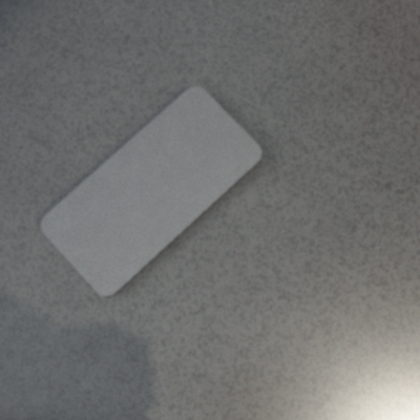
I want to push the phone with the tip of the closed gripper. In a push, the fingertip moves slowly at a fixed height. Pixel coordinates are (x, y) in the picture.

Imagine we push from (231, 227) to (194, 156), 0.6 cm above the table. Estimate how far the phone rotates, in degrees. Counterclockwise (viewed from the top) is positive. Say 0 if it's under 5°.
28
